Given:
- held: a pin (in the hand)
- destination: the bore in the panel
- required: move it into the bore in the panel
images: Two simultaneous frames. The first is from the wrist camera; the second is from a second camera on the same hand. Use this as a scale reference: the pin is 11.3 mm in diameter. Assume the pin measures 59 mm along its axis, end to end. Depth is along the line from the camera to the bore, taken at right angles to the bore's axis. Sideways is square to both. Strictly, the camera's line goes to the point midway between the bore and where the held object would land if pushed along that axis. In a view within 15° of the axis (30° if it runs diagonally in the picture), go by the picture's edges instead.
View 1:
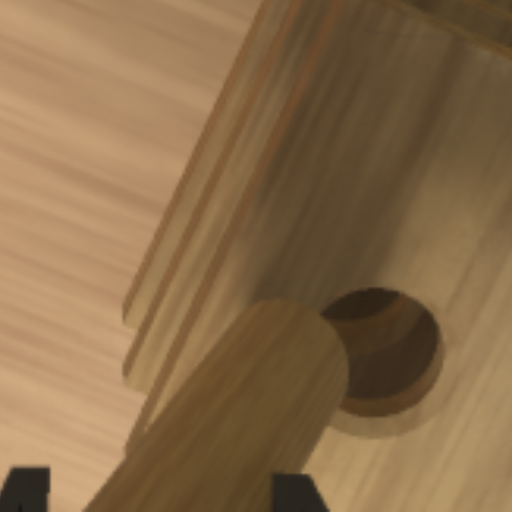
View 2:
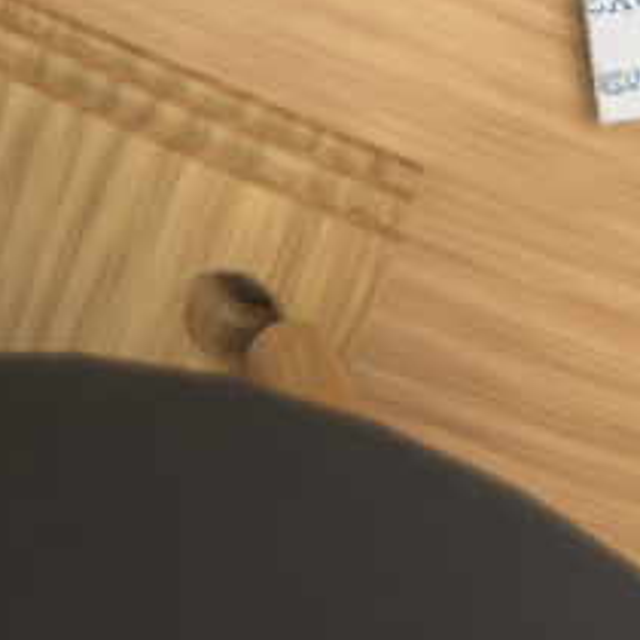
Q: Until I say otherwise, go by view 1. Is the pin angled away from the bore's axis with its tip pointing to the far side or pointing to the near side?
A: Far side
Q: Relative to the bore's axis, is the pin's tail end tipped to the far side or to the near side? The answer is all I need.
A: Near side
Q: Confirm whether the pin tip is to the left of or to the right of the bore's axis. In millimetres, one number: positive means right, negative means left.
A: -7.9
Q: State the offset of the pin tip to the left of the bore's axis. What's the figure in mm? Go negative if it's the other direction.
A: +7.9
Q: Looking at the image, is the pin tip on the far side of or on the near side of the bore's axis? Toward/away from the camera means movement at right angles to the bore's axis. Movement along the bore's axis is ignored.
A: Near side
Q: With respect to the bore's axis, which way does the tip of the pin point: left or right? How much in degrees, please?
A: Right, 18 deg
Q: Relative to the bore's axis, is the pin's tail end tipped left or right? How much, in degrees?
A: Left, 18 deg
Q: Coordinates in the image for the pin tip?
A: (284, 363)
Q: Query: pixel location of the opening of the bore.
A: (377, 360)
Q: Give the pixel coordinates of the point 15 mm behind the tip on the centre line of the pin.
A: (237, 434)
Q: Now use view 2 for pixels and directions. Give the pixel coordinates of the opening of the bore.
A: (228, 323)
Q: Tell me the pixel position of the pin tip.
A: (291, 359)
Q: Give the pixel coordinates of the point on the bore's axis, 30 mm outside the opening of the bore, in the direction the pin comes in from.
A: (172, 431)
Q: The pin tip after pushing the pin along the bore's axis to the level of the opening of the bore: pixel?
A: (298, 342)
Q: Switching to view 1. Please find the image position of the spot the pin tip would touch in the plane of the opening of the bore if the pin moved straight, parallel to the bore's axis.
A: (278, 334)
